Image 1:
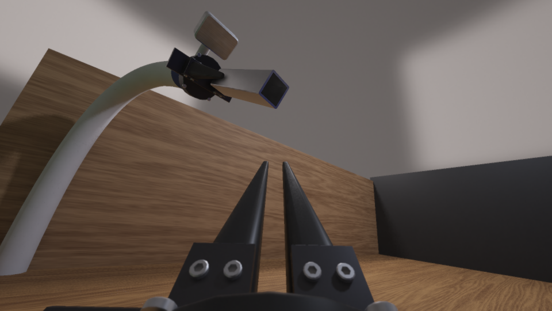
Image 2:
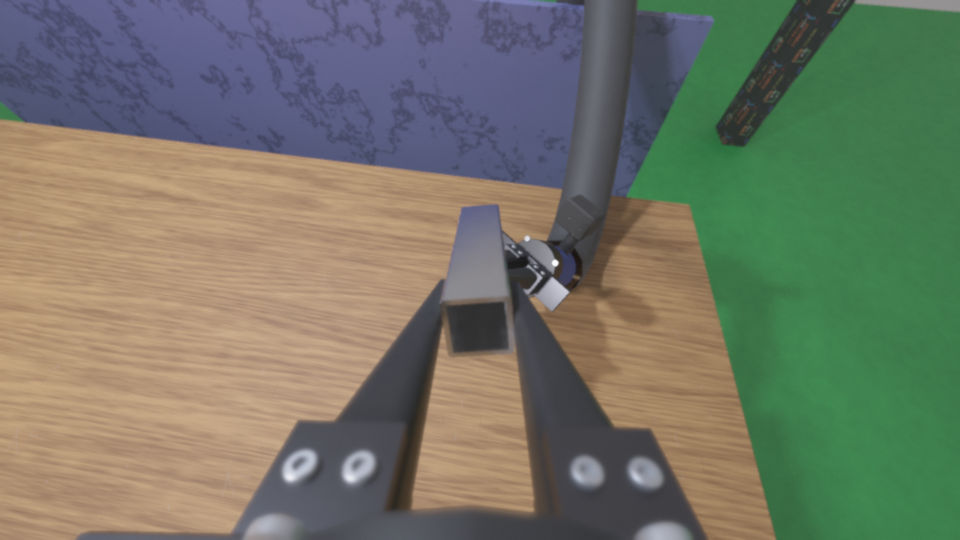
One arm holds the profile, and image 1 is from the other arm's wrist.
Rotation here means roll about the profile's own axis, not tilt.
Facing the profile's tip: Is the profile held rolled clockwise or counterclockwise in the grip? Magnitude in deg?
clockwise, 6 degrees

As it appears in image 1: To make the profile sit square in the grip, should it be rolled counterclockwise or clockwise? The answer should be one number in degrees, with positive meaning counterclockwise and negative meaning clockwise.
+6

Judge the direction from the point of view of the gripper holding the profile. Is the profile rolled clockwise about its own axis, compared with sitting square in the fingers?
no

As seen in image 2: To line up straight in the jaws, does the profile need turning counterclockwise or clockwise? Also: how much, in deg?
clockwise, 6 degrees
